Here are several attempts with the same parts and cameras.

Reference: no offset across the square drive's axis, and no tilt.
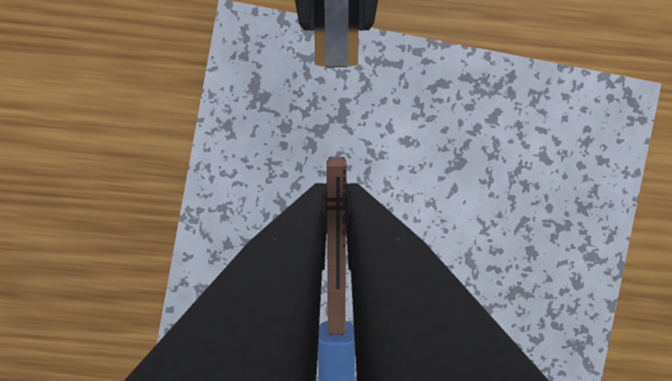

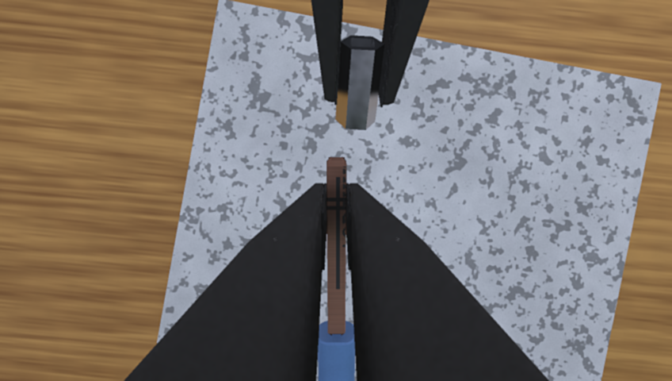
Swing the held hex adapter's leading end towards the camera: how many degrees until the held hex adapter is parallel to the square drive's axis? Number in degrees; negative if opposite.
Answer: 18

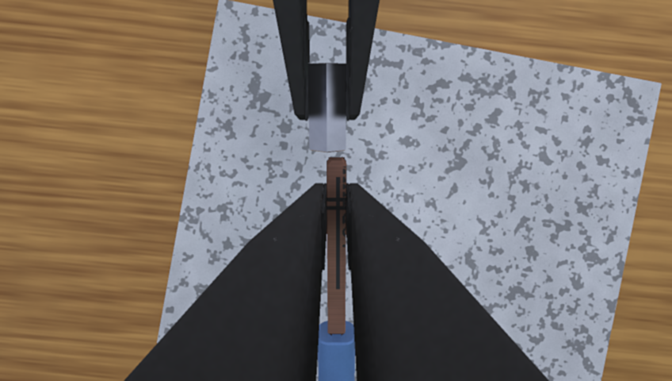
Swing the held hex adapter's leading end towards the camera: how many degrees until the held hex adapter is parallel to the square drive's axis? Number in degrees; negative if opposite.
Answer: -3

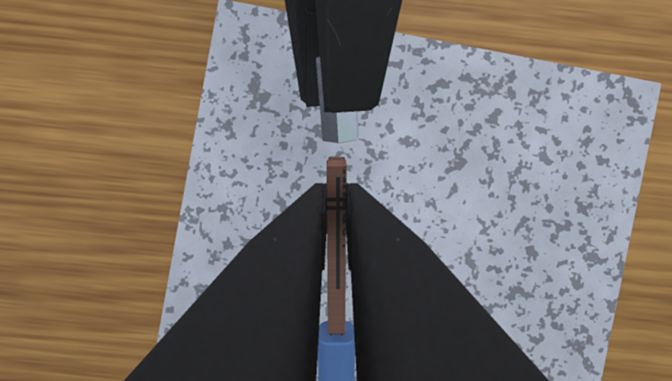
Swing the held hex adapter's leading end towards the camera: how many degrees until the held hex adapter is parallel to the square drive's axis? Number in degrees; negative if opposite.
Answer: 0
